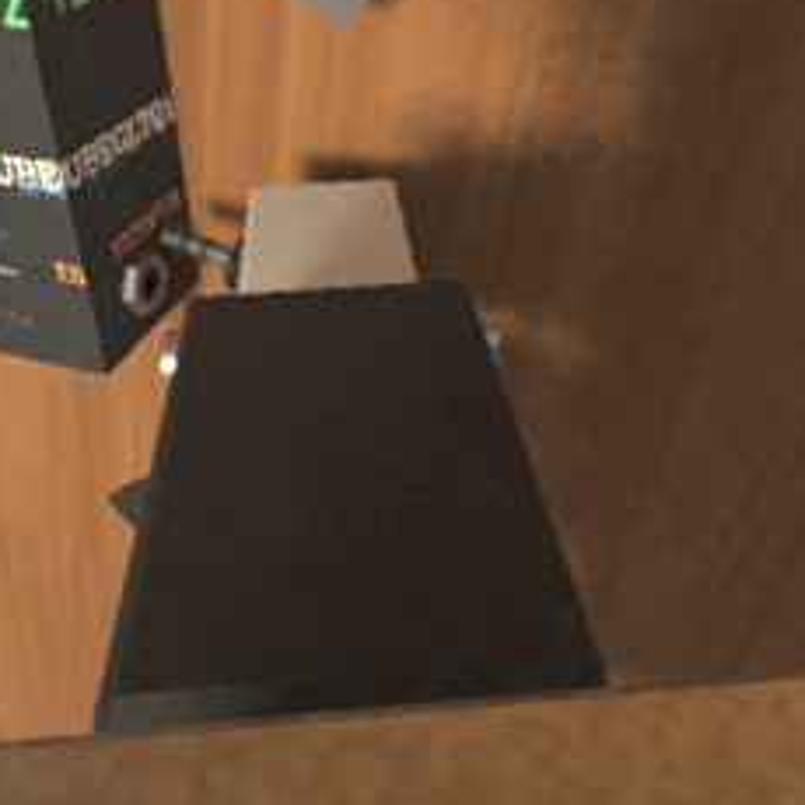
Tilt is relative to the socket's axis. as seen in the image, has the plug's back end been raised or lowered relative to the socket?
it's been lowered.
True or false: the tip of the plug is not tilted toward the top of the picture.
False
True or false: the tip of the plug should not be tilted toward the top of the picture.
True
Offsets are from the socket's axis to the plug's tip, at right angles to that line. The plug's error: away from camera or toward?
Toward the camera.
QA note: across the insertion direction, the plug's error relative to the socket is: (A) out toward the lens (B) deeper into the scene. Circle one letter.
A
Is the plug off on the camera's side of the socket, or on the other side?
the camera's side
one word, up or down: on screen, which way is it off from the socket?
up
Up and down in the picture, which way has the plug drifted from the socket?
Up
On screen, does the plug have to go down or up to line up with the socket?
Down
